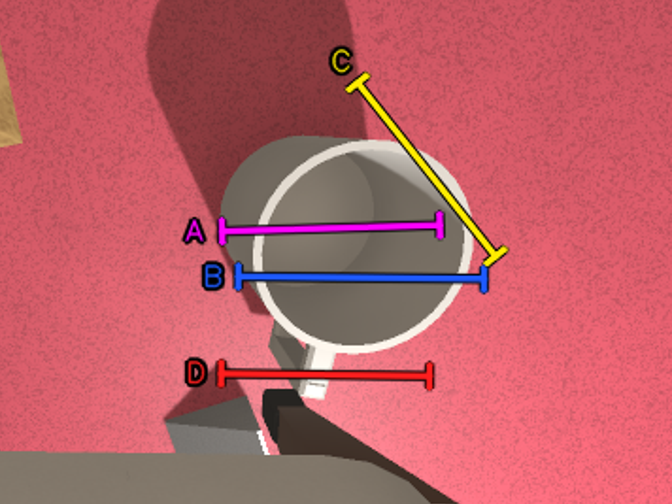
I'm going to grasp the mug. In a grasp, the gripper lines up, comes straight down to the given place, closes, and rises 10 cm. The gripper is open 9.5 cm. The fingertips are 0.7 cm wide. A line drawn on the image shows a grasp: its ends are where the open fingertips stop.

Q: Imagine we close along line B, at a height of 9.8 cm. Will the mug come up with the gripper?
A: No.
